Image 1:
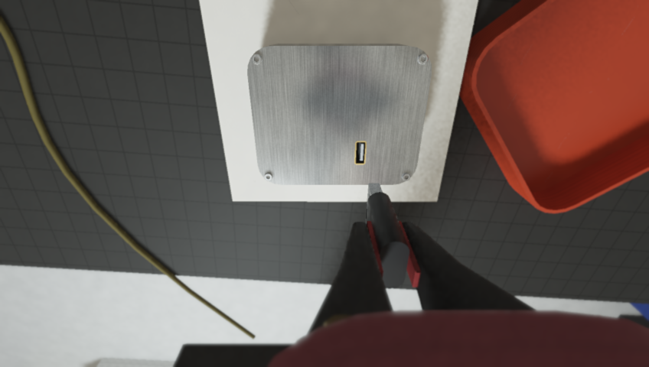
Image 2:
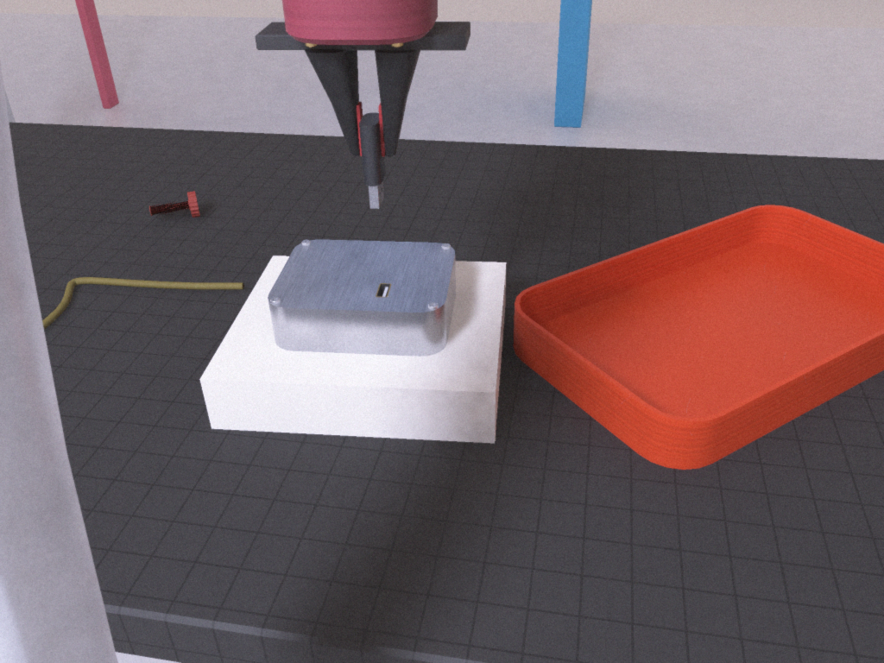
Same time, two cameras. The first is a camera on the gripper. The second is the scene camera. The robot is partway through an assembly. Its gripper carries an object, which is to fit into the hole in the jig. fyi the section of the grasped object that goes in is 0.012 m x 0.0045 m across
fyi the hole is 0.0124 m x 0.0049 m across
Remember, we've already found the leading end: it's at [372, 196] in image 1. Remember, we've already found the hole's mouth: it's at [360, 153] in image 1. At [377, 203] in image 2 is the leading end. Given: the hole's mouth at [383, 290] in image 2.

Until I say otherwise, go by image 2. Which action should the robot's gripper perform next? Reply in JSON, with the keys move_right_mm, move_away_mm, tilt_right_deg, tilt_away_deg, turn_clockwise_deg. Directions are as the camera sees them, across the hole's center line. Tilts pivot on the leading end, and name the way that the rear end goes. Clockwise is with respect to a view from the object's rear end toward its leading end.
{"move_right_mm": 0.0, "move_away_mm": 0.0, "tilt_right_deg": 0, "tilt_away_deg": 0, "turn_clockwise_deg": 0}

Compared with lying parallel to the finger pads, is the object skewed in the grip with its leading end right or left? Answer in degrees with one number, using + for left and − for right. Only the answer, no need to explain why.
0

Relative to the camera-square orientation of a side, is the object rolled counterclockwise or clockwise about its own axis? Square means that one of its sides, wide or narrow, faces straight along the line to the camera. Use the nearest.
Clockwise
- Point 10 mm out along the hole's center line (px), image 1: [362, 160]
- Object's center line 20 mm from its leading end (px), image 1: [381, 225]
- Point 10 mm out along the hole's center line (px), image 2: [382, 272]
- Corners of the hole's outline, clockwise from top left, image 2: [380, 283], [390, 284], [386, 296], [376, 296]
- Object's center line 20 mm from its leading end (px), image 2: [373, 162]
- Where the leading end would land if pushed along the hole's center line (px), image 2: [383, 290]
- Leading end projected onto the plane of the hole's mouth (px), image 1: [360, 153]
